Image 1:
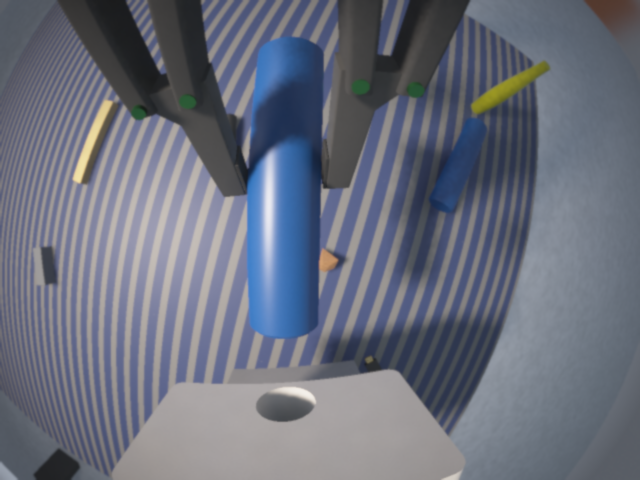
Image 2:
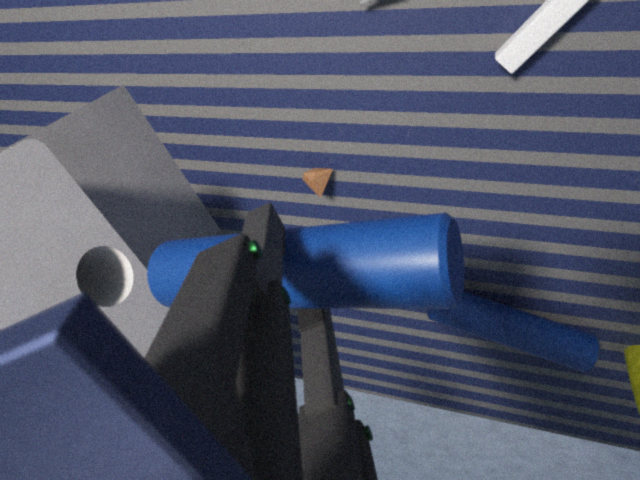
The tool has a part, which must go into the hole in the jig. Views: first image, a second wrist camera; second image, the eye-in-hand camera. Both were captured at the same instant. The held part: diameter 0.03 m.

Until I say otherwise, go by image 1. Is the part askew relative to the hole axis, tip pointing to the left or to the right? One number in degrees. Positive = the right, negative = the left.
-5
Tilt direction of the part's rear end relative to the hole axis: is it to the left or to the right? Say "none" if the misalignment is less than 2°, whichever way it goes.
Right
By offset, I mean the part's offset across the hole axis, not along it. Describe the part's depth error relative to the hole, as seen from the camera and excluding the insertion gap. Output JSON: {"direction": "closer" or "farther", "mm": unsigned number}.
{"direction": "closer", "mm": 3.1}
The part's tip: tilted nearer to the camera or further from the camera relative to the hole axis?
Further
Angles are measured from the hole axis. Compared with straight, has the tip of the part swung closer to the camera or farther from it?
farther
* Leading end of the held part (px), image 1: (284, 325)
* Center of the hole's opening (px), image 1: (285, 403)
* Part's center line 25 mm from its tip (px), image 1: (283, 270)
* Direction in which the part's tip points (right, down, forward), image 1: [-0.02, 1.00, 0.10]
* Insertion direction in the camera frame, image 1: [0.07, 1.00, 0.04]
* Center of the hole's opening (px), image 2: (106, 276)
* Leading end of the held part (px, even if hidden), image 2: (172, 274)
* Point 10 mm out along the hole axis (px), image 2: (119, 273)
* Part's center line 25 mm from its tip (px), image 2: (214, 271)
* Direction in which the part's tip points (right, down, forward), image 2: [-0.88, 0.07, 0.48]
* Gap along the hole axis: 44.8 mm
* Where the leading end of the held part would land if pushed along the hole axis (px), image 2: (108, 286)
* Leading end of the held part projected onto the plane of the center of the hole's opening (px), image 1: (294, 405)
